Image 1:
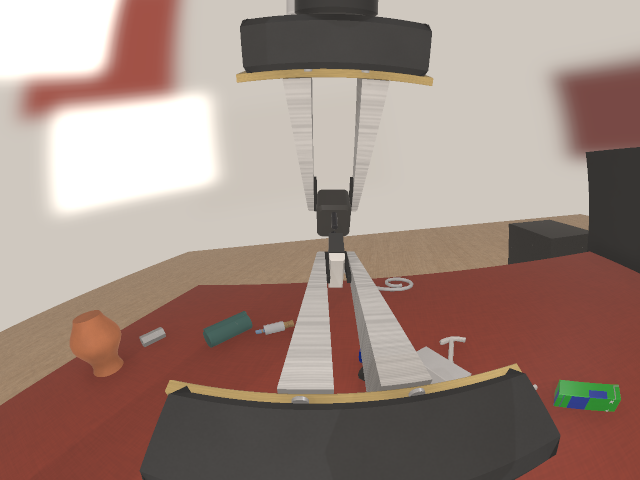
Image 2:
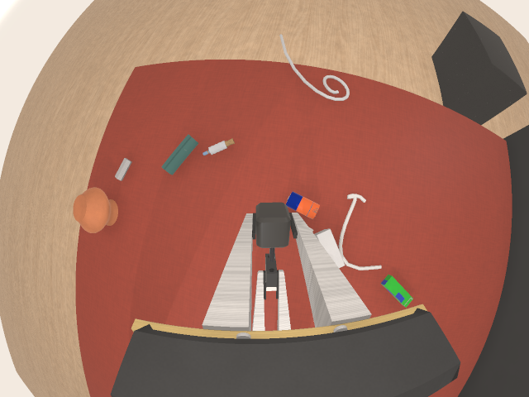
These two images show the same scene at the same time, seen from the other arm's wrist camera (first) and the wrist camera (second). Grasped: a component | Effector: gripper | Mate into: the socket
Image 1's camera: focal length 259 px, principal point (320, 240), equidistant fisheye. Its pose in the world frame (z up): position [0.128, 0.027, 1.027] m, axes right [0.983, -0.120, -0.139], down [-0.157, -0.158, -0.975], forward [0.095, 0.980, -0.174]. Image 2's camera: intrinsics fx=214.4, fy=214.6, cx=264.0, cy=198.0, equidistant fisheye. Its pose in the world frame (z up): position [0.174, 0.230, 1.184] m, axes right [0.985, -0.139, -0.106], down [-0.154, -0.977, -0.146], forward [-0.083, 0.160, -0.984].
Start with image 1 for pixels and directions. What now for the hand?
It's lined up and straight, so push it straight in.
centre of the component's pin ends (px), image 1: (334, 237)
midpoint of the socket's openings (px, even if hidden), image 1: (335, 248)
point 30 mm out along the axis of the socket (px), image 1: (333, 221)
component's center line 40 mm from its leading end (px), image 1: (332, 206)
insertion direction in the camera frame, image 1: [0.00, 0.68, -0.74]
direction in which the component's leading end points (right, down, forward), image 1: [0.00, 0.68, -0.74]
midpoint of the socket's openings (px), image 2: (271, 263)
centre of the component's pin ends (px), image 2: (271, 253)
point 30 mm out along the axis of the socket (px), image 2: (271, 236)
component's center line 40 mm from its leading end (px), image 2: (272, 214)
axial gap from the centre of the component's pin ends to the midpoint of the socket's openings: 11.0 mm
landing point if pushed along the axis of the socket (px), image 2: (271, 263)
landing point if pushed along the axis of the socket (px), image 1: (335, 248)
